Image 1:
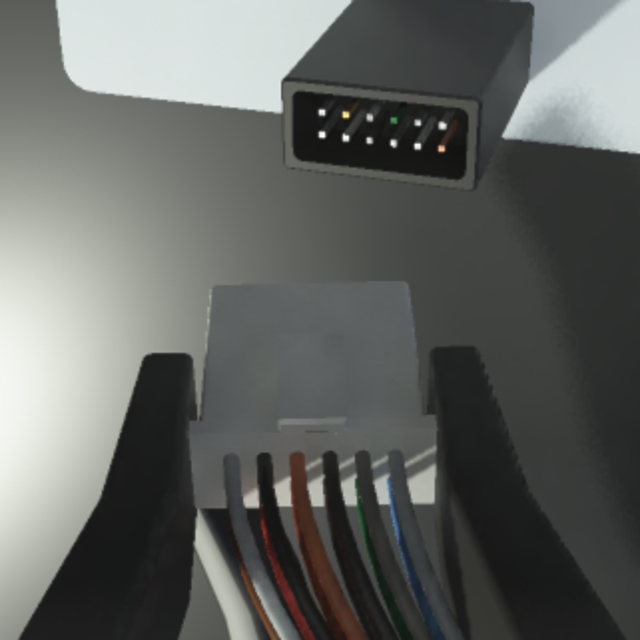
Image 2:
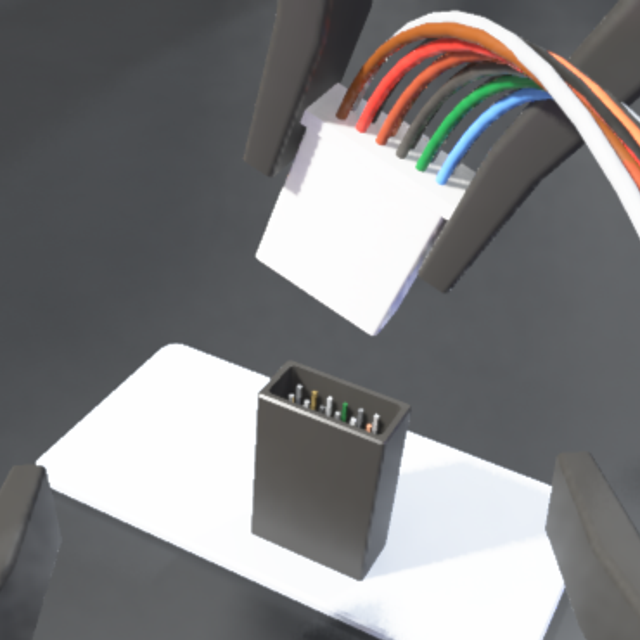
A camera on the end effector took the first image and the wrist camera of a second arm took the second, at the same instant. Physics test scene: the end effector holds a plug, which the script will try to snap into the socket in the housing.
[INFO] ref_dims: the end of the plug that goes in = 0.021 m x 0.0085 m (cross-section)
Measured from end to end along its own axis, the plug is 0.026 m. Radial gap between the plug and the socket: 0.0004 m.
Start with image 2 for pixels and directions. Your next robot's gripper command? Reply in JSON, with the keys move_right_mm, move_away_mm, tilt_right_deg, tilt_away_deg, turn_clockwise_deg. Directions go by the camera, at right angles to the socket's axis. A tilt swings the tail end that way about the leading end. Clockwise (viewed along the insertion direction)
{"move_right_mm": 3.2, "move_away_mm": 8.3, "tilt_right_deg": -16, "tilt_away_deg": 10, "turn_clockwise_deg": 0}
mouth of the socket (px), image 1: (378, 135)
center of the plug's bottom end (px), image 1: (310, 314)
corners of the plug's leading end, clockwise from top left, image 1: (209, 283), (408, 279), (407, 344), (214, 349)
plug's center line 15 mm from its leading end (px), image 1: (312, 400)
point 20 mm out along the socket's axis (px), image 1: (329, 207)
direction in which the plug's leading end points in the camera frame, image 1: [-0.01, -0.58, 0.81]
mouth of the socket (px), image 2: (334, 399)
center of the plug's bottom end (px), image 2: (327, 283)
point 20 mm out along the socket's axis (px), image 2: (346, 301)
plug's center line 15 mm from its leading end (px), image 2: (364, 206)
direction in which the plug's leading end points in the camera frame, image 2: [-0.31, 0.55, 0.78]
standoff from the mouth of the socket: 28.2 mm
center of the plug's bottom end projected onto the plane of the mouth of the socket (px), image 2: (312, 428)
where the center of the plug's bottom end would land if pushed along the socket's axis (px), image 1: (378, 202)
